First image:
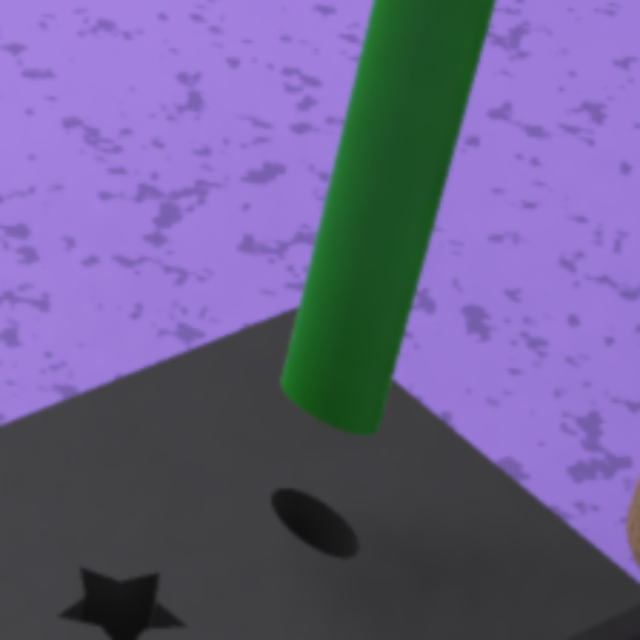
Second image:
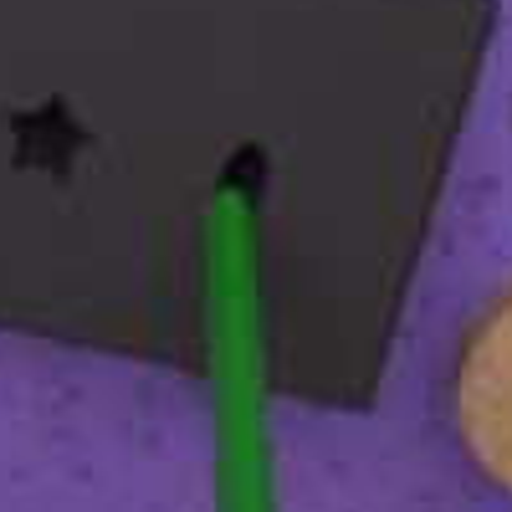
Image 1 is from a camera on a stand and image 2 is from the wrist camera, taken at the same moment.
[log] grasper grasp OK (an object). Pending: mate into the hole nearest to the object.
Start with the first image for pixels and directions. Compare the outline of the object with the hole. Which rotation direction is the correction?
Clockwise
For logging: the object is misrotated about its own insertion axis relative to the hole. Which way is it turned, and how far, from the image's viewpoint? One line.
counterclockwise 13 degrees
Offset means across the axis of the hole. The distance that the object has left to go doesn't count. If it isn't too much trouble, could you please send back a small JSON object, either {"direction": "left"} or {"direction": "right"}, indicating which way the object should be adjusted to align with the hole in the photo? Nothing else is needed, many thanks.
{"direction": "right"}
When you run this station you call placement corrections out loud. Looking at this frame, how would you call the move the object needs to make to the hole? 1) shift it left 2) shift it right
2
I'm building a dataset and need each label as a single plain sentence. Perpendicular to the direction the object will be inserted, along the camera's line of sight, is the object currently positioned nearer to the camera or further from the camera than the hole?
It is positioned nearer to the camera.
